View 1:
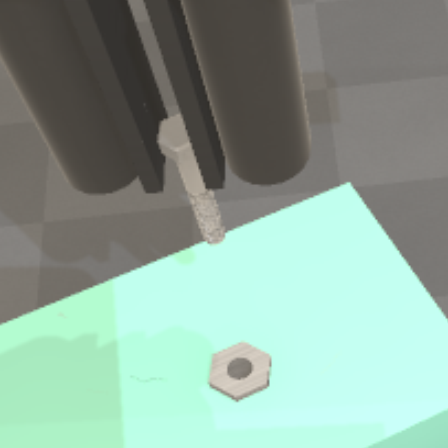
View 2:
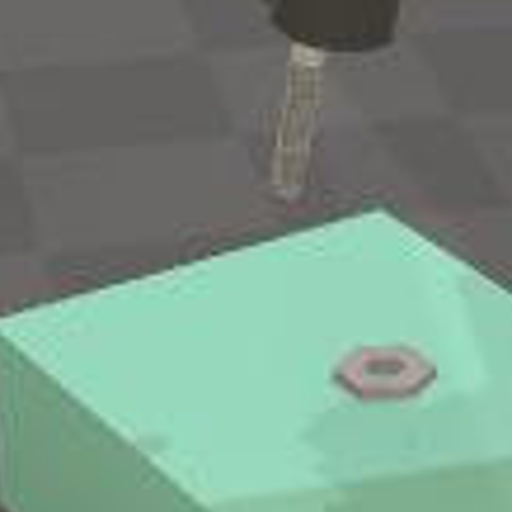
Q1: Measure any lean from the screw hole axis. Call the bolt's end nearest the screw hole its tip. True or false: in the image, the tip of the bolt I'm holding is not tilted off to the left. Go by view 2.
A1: False
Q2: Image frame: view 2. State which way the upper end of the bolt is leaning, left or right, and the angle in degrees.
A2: Right, 10 degrees
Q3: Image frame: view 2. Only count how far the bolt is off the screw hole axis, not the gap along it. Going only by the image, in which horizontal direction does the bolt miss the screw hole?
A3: Leftward
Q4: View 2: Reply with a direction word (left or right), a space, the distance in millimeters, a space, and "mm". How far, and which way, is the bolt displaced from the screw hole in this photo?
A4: left 8.7 mm
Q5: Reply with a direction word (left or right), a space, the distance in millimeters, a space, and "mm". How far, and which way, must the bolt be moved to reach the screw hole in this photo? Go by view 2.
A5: right 8.7 mm
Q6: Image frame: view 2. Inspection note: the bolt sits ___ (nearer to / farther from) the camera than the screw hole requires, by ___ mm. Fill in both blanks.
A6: Nearer to, 2.0 mm
